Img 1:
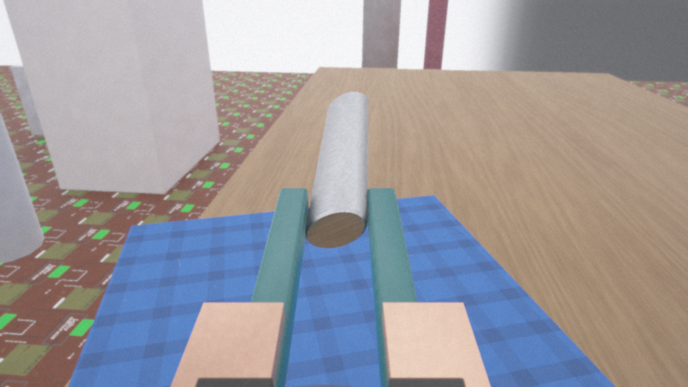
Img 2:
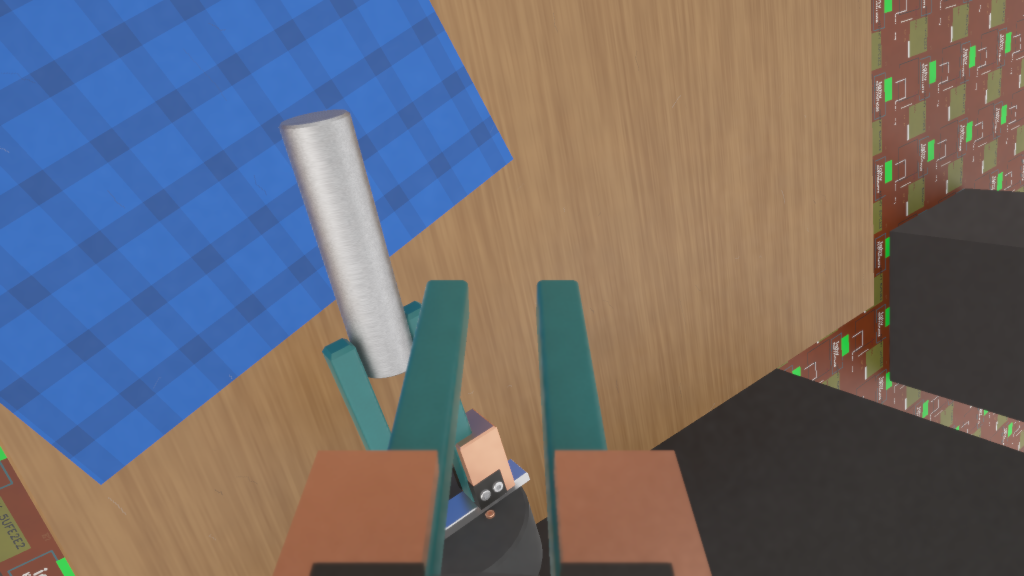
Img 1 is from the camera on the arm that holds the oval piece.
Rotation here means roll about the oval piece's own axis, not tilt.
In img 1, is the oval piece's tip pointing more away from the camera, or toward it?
away
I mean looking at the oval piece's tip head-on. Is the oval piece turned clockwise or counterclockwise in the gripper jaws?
clockwise
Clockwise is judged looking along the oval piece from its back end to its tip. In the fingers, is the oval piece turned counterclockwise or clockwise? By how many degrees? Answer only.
counterclockwise, 30 degrees
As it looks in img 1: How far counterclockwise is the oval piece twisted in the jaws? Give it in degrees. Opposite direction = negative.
30
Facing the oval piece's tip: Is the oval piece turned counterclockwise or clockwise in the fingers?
clockwise
